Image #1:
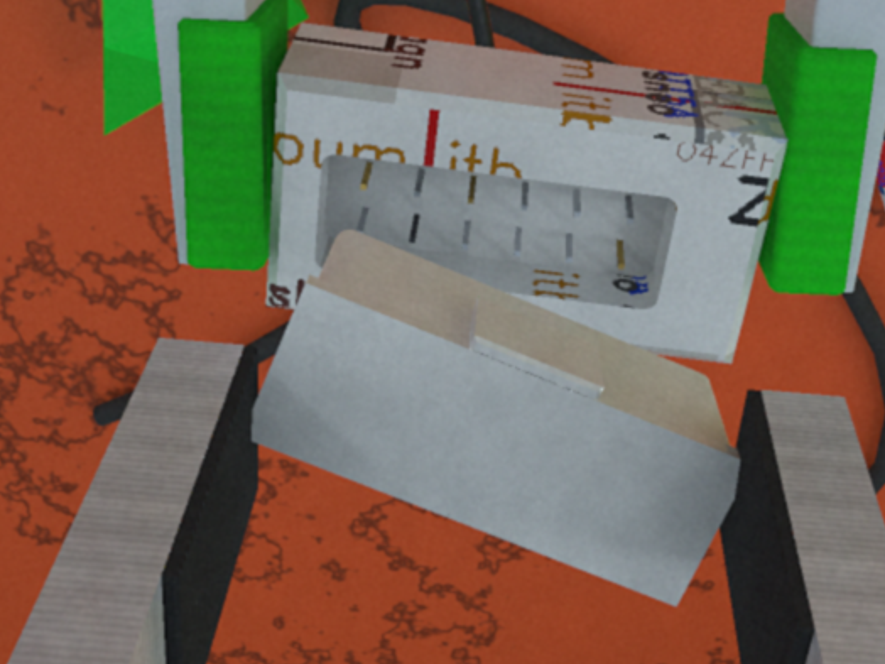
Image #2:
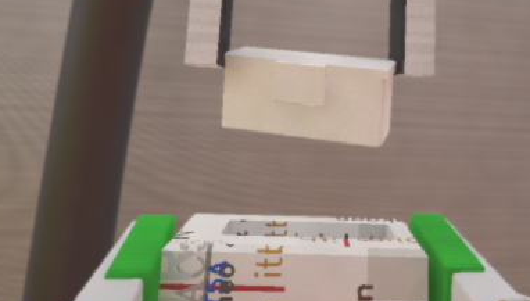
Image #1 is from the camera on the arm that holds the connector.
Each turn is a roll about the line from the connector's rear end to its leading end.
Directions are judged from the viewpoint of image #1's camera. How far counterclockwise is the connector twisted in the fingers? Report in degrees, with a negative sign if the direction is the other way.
-18
